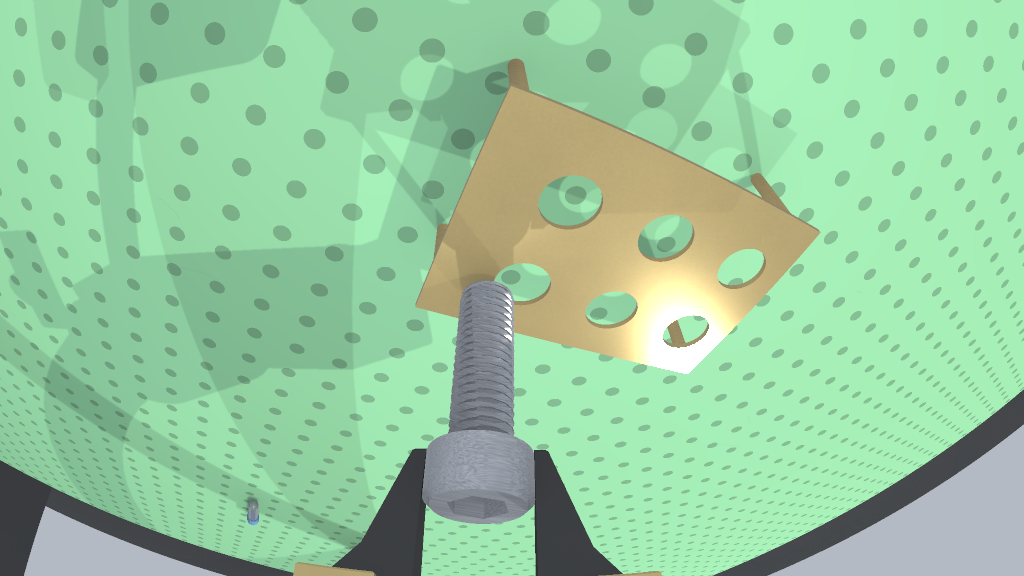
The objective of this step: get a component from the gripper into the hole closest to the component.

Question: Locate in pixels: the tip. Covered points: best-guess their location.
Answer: (487, 298)
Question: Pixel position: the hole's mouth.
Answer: (522, 285)
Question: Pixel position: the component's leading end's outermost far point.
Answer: (488, 315)
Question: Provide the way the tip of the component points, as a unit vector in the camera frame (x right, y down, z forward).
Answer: [0.00, -0.69, 0.72]
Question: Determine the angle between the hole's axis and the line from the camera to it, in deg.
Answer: 43
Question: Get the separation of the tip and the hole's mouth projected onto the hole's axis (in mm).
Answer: 3.6
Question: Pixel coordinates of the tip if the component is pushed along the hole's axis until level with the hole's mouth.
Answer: (487, 290)
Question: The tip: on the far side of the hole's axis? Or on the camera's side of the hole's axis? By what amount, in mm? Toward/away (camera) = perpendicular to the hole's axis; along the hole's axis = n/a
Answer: 1.4 mm to the far side
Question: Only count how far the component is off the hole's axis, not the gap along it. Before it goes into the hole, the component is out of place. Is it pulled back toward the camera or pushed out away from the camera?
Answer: Pushed out
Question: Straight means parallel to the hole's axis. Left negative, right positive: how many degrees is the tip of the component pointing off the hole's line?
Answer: 2°
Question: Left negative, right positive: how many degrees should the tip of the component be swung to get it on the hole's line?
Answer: -2°
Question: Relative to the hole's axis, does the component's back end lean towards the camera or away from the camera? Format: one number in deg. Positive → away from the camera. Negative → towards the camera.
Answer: 0
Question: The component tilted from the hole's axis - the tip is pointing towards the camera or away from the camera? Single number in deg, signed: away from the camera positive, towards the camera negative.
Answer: 0
